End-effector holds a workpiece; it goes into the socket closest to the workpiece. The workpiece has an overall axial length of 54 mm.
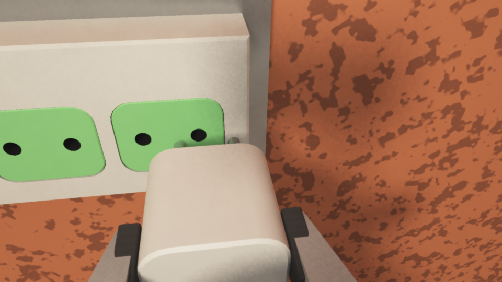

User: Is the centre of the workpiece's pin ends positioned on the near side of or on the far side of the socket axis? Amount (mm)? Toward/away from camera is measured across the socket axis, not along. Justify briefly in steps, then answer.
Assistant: Tip at [206, 143], socket at [171, 137]
Gap along the axis ≈ 1.1 mm
Pushed straight in, it lands at [206, 141]
Its miss has a component of 4.6 px to the far side
Scale that way ≈ 2.28 px/mm
Offset = 4.6 / 2.28 = 2.0 mm
So: Far side, 2.0 mm
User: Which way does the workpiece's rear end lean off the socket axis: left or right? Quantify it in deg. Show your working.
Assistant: Tip at [206, 143]
50 mm back along its center line: [215, 264]
If it were straight, that would be at [216, 264]
The difference has a component of 0.2 px left
At about 4.02 px/mm, that's 0.2 / 4.02 = 0.0 mm
Its rear end leans asin(0.0 / 50) = 0° that way
So: 0°
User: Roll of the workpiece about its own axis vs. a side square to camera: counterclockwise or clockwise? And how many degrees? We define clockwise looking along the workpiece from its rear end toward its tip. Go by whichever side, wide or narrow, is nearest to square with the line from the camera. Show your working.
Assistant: Across its tip, its midline runs from [173, 145] to [239, 140]
Square to the camera, that would run from [173, 145] to [239, 140]
So it's rolled about 0°
So: 0°
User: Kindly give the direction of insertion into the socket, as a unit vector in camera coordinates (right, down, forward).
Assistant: [-0.14, -0.59, 0.79]
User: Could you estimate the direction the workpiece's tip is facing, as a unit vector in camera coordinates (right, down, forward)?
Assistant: [-0.14, -0.60, 0.79]
